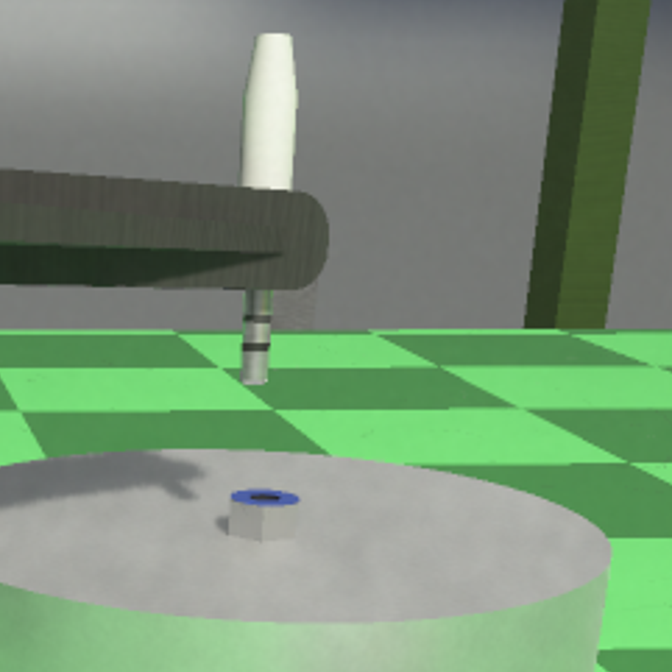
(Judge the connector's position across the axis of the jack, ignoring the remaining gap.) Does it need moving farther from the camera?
Yes.
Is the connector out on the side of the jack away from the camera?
No
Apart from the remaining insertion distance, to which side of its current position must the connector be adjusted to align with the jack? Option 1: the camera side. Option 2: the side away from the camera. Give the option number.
2
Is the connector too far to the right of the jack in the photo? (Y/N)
N
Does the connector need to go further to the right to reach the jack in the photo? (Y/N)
Y
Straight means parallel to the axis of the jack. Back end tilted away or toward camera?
away
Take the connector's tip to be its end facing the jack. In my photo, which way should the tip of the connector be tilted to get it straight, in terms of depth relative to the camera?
Away from the camera
